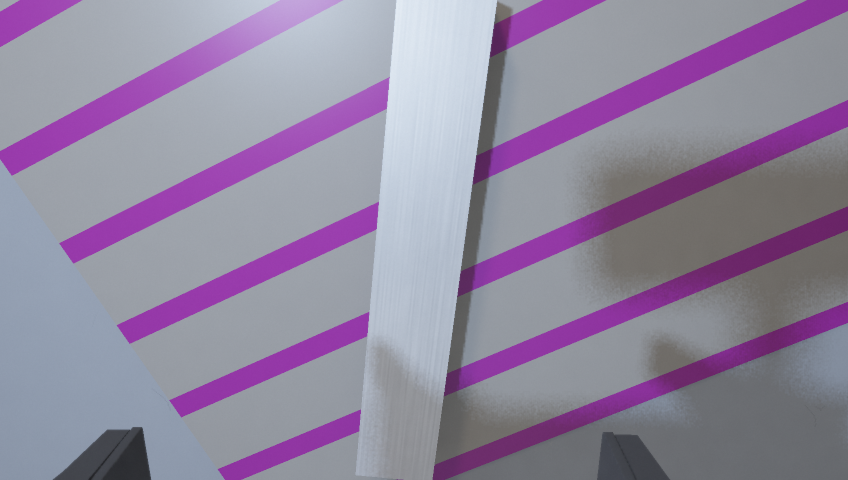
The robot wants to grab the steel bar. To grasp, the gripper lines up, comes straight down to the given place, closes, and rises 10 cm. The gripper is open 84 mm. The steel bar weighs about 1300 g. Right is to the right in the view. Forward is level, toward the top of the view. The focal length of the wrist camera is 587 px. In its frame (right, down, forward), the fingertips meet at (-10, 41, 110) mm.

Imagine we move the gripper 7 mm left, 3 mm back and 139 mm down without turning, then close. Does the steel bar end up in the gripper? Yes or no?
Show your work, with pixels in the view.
Open fingertips: (286, 243) and (489, 245)
Their height above the table: 7 mm
Way in: clear.
The fingers overlap it by 16 mm from their tips.
Width at the pads: 34 mm
Once gripped, the pads press on it head-on.
Weight: about 1300 g
Center of mass: (417, 255), 3 mm horizontally from the middle of where it's gripped
The pads can hold that.
Answer: Yes

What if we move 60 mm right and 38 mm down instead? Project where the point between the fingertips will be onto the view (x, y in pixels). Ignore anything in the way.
(630, 361)

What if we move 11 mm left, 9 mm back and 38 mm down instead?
(346, 392)
